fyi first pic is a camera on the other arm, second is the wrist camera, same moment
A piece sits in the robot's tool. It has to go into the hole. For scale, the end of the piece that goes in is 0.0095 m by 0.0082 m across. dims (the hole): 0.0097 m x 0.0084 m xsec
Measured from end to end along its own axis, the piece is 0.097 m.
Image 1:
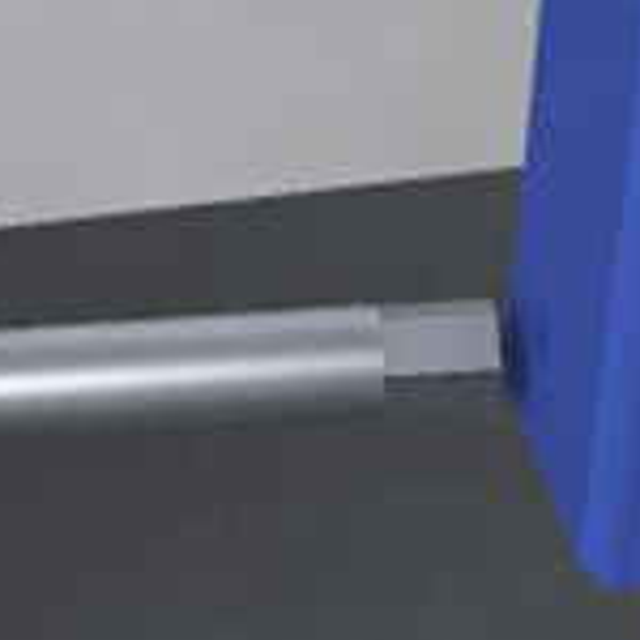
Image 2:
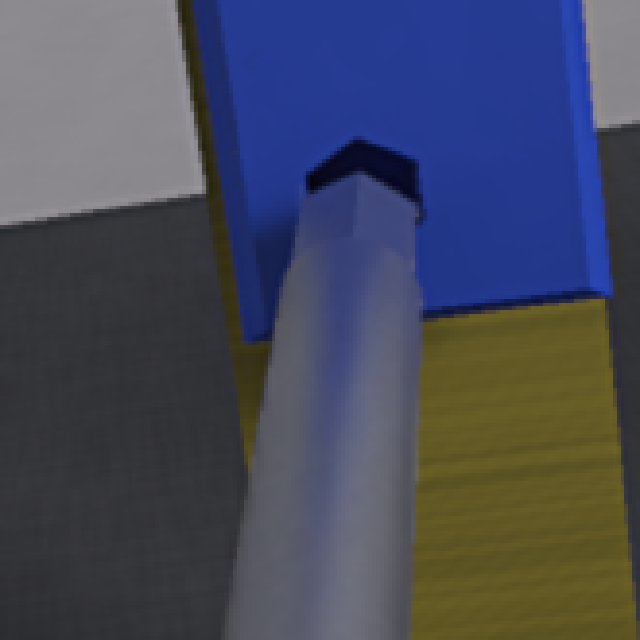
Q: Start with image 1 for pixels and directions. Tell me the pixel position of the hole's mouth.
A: [537, 346]

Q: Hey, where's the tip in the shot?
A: [501, 353]

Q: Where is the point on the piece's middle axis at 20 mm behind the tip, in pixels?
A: [259, 369]

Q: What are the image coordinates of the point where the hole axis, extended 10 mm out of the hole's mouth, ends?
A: [418, 356]

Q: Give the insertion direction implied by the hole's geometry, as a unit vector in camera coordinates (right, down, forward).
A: [0.99, -0.09, 0.15]

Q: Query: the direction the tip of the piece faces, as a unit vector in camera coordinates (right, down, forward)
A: [1.00, -0.07, -0.01]

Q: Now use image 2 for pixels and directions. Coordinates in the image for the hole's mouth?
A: [364, 197]

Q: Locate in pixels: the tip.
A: [358, 226]

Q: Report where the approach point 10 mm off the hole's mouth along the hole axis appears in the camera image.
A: [376, 255]

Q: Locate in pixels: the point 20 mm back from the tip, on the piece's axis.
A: [342, 383]

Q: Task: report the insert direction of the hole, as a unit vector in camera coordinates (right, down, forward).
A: [0.00, -0.24, 0.97]

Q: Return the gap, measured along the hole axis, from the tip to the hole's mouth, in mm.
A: 2.8

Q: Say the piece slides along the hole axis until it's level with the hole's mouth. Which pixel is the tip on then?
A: [356, 211]

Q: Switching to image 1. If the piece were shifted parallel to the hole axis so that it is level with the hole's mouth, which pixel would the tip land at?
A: [534, 350]

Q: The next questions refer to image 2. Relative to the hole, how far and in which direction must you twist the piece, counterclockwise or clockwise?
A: Twist it 8° counterclockwise.

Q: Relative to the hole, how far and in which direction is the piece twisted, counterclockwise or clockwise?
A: It's twisted 8° clockwise.

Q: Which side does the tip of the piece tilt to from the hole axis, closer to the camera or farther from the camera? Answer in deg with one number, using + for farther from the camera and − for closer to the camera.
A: -4

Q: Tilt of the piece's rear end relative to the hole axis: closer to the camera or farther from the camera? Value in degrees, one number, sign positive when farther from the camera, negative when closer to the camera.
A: 4

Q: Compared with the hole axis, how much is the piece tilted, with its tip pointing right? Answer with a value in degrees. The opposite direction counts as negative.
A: 8

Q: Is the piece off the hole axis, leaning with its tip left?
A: no
